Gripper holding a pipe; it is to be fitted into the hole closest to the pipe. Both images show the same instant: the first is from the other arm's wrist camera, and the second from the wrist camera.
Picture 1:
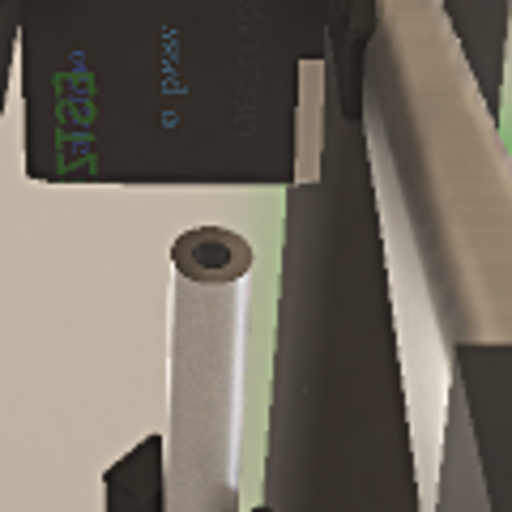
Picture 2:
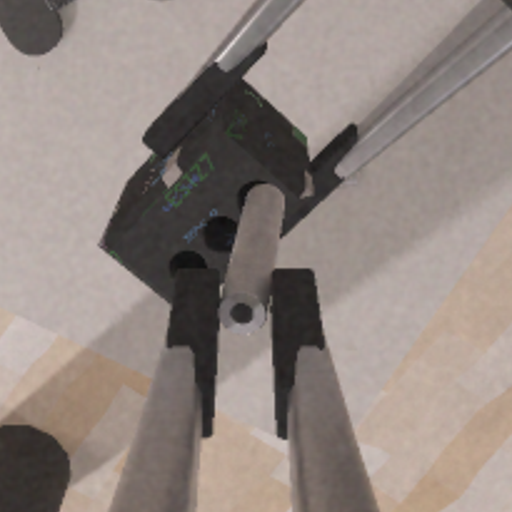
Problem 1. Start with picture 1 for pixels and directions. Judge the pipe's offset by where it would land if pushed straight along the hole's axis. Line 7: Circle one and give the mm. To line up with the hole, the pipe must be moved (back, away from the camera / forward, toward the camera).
Back, away from the camera, 3.8 mm
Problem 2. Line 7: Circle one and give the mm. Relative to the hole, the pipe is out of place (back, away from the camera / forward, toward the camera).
Forward, toward the camera, 3.8 mm
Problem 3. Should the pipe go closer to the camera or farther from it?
Farther
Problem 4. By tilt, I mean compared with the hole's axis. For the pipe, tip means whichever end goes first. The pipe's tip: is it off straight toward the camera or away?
Toward, by 5.1°.
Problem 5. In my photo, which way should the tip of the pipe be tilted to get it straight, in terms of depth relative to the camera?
Away from the camera
